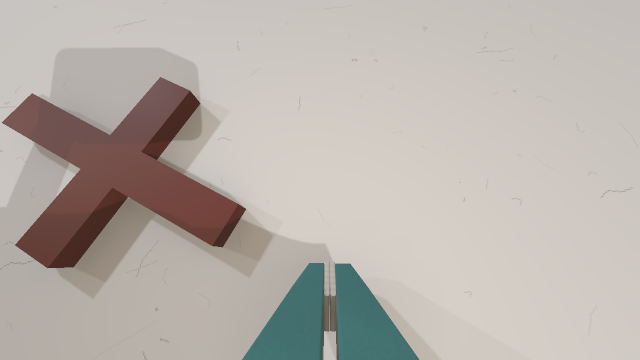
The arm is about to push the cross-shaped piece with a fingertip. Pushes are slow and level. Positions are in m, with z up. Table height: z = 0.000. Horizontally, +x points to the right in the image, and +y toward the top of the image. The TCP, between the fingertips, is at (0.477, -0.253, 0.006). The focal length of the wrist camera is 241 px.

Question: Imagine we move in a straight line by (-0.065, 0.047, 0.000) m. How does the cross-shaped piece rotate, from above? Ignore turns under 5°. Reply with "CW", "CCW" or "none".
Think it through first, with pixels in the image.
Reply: The push goes from (329, 278) to (187, 168).
In the image, it goes mostly left.
The center of mass is at (120, 164).
The push's line passes above the center of mass.
Pushing left, above the center of mass, turns it counterclockwise.
Answer: CCW

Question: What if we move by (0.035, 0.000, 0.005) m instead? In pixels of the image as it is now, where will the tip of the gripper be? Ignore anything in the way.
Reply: (425, 279)

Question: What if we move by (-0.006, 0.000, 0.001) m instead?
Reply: (313, 278)

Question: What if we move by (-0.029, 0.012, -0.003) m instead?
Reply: (261, 246)
